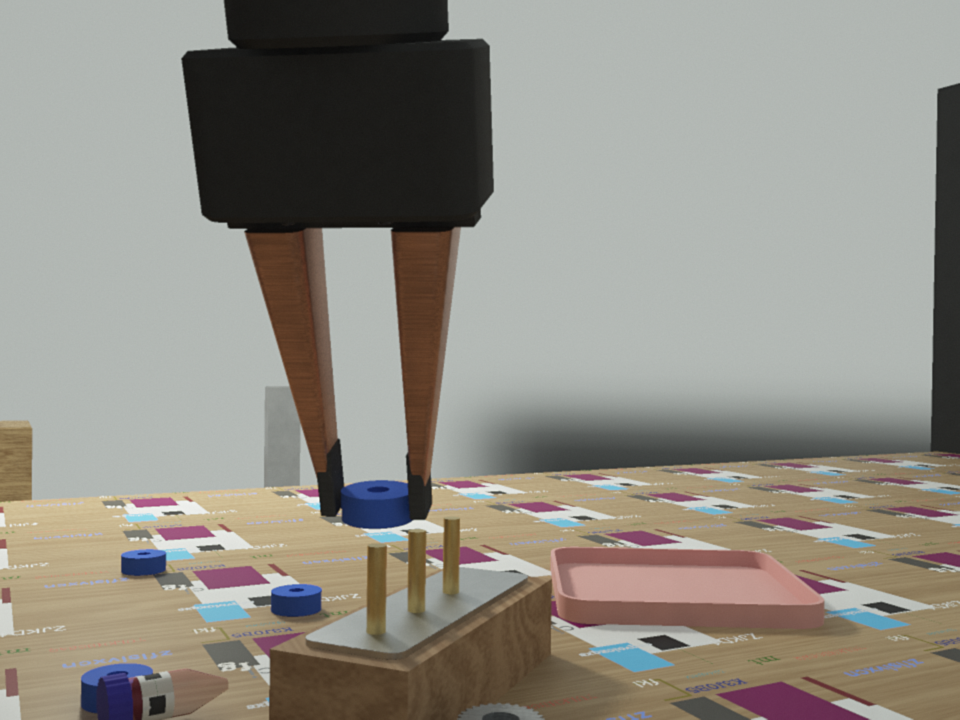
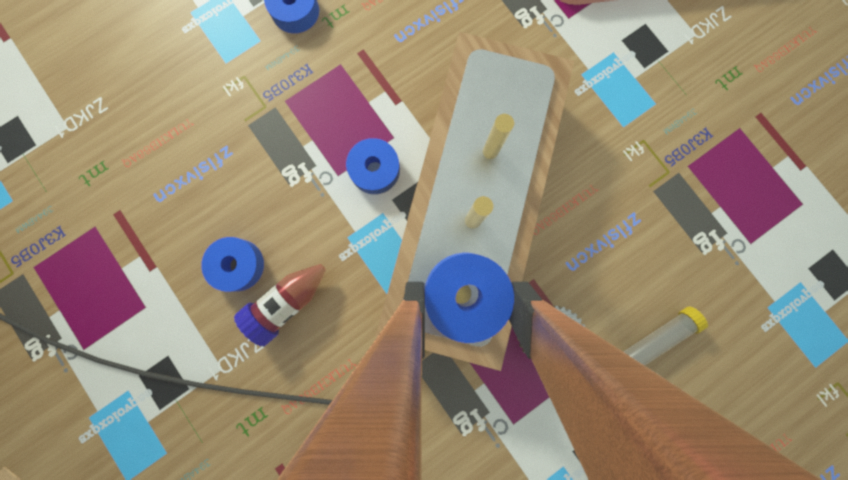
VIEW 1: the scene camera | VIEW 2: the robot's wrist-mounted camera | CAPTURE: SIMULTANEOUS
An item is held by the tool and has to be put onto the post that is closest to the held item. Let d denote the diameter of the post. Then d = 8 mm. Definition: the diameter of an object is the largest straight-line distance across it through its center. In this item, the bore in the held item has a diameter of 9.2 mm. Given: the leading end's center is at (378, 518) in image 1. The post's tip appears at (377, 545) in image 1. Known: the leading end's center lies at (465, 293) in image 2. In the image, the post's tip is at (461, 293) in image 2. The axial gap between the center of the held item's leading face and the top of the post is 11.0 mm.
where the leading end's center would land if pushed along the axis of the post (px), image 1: (378, 545)
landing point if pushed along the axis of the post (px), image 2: (462, 293)
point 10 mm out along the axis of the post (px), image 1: (377, 520)
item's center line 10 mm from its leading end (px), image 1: (378, 494)
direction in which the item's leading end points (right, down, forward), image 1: [0.00, 0.99, 0.13]
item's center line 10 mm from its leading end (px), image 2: (468, 297)
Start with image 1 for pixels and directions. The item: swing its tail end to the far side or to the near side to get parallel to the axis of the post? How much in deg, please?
7° to the far side
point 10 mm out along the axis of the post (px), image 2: (463, 293)
